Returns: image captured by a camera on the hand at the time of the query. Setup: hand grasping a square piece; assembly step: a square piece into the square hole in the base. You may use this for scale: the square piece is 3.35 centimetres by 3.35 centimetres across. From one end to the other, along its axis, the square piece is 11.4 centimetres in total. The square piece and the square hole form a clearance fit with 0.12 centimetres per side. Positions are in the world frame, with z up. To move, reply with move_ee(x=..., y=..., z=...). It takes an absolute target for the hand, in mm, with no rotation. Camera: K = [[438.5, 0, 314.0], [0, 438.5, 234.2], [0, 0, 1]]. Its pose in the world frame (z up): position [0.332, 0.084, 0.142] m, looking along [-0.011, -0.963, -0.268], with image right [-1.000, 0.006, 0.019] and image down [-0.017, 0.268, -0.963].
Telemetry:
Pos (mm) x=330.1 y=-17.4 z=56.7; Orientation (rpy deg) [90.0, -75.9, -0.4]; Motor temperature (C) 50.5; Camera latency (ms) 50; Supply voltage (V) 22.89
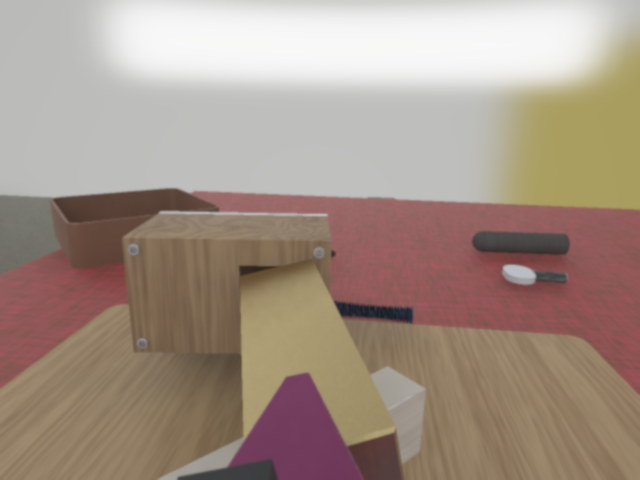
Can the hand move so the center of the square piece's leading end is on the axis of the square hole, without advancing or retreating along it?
move_ee(x=333.4, y=-17.4, z=53.6)
